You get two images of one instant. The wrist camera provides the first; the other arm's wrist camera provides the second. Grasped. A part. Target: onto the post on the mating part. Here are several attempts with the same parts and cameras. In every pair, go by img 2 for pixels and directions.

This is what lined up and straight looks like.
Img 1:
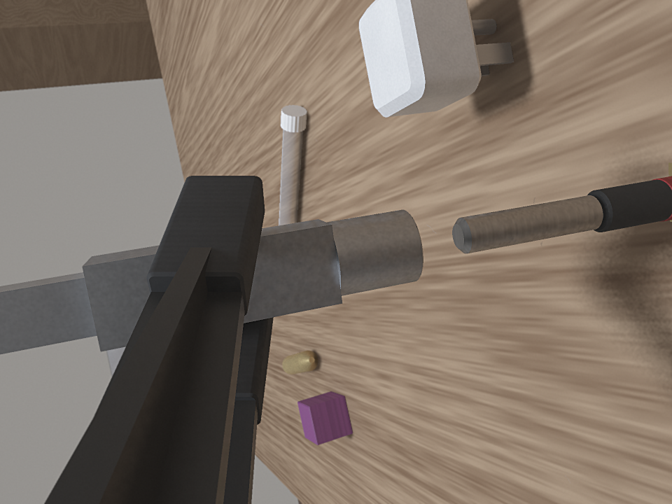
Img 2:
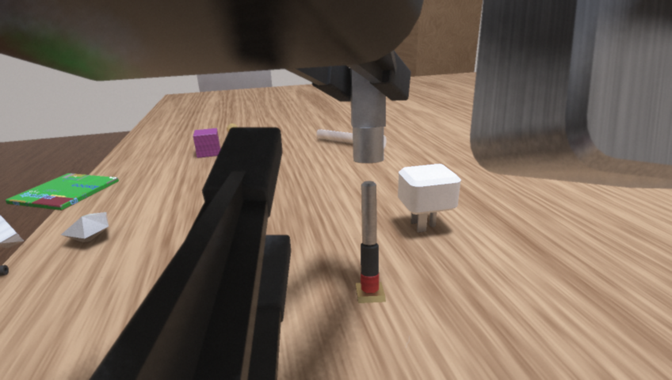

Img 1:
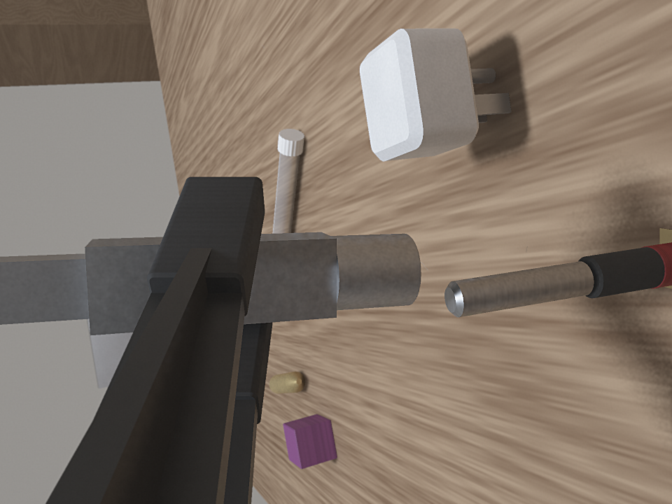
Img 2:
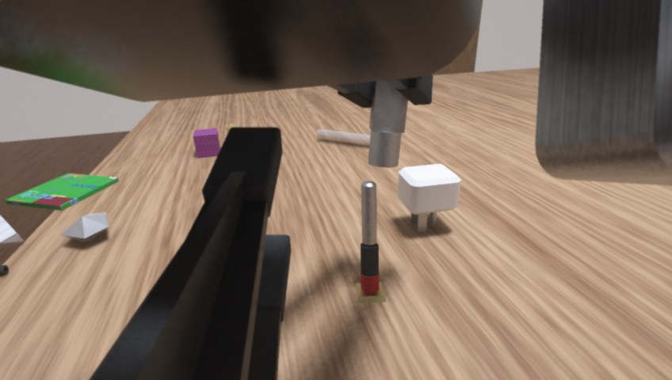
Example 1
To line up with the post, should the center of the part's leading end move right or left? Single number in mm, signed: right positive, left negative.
-7.4

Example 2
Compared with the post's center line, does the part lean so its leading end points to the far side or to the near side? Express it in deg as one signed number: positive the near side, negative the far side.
0

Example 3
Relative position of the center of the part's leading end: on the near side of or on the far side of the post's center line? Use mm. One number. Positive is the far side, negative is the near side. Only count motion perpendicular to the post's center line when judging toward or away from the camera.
3.0
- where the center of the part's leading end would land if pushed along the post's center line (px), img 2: (382, 180)
